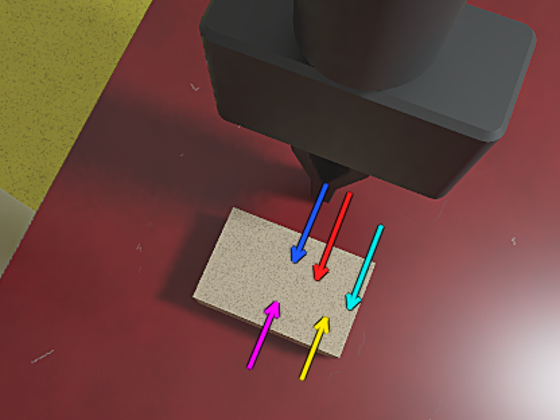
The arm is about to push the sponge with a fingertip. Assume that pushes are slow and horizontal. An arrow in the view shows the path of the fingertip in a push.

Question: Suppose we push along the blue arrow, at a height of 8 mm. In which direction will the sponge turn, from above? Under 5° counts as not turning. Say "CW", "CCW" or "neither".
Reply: neither
